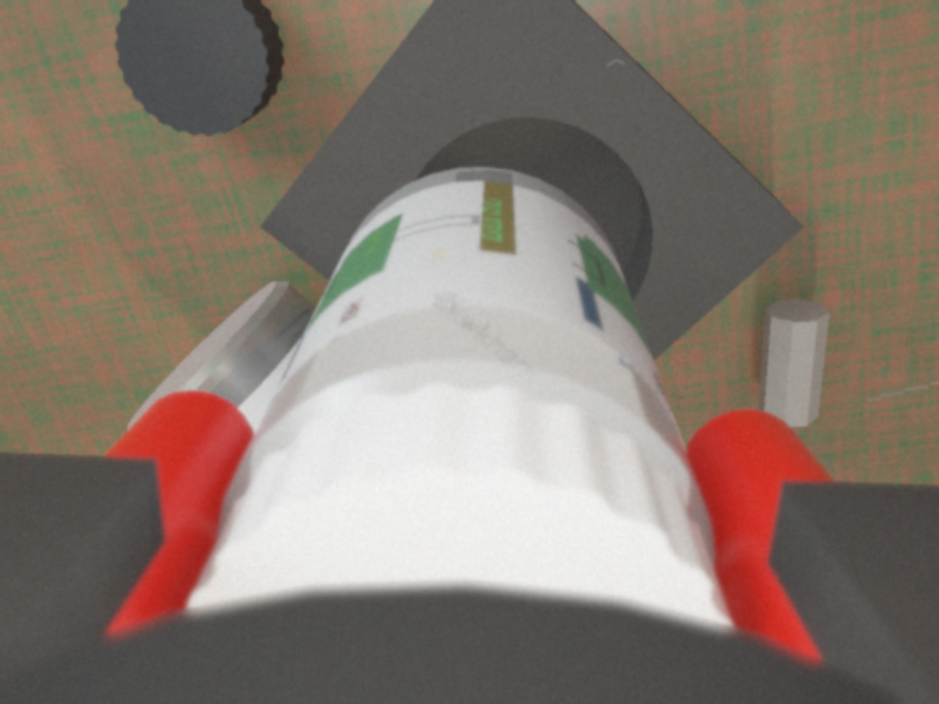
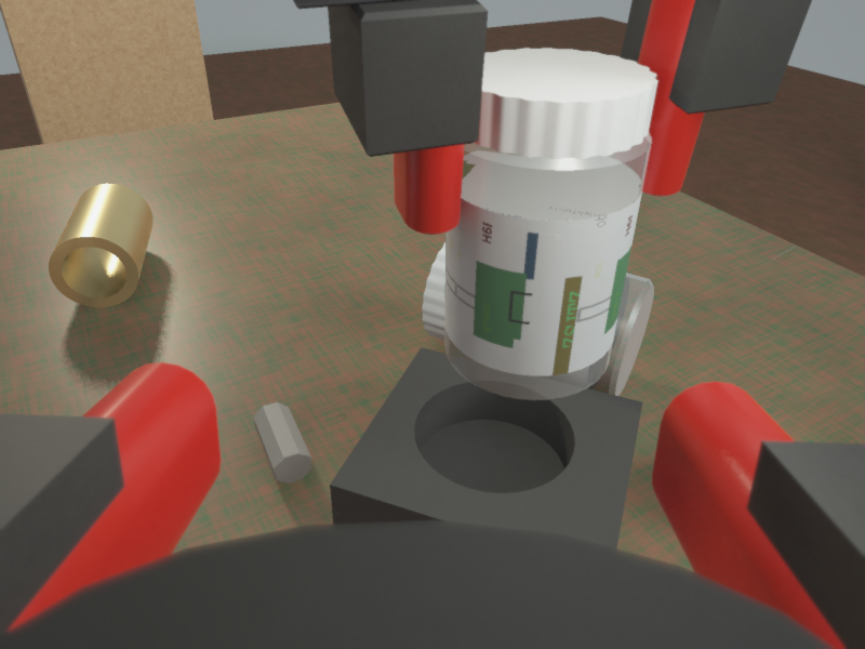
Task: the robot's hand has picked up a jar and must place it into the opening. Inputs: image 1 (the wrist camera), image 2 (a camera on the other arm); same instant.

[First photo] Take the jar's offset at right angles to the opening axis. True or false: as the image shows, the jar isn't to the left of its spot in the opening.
False
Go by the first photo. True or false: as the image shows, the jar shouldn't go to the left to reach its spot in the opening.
True
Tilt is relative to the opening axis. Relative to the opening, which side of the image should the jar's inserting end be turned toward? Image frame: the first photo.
Right
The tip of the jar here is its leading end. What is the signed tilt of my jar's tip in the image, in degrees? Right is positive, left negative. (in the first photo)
-2°
